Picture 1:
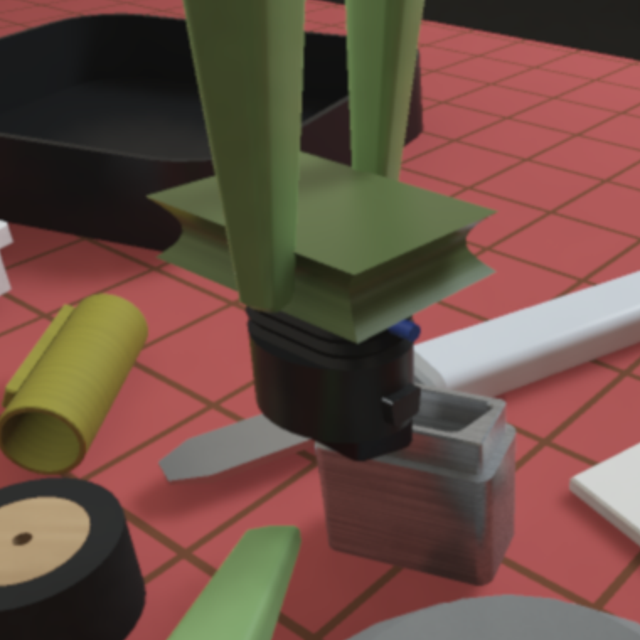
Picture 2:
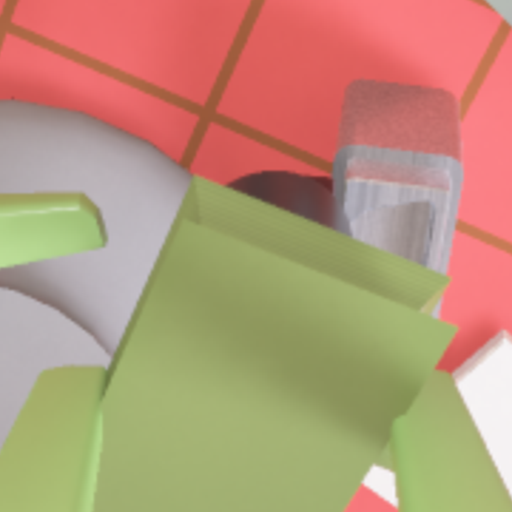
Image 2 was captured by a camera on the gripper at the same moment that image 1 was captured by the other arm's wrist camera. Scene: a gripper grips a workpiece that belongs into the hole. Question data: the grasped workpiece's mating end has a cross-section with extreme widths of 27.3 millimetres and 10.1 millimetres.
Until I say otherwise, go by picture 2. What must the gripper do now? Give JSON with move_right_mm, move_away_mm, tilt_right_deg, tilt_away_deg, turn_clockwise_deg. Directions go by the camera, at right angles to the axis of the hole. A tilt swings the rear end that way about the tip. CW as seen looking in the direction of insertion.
{"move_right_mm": 17.6, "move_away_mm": 6.6, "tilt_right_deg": -4, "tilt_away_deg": -1, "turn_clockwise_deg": -18}
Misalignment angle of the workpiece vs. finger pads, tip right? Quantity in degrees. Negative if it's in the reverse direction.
4
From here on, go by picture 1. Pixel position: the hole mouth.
(414, 405)
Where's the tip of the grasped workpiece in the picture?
(336, 429)
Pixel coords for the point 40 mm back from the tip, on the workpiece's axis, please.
(323, 210)
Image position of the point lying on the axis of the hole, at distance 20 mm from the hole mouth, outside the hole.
(408, 313)
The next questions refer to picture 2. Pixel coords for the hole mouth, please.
(383, 283)
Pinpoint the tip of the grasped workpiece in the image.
(264, 242)
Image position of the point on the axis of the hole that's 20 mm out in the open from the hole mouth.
(378, 360)
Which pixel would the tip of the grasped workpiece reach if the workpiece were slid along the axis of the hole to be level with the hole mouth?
(268, 226)
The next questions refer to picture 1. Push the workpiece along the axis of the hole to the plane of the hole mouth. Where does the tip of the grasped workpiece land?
(339, 452)
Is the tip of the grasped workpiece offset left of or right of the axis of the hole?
left
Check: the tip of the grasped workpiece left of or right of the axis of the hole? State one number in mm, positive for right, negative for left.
-14.2
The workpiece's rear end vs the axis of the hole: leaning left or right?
right
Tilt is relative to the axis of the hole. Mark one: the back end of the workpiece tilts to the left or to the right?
right
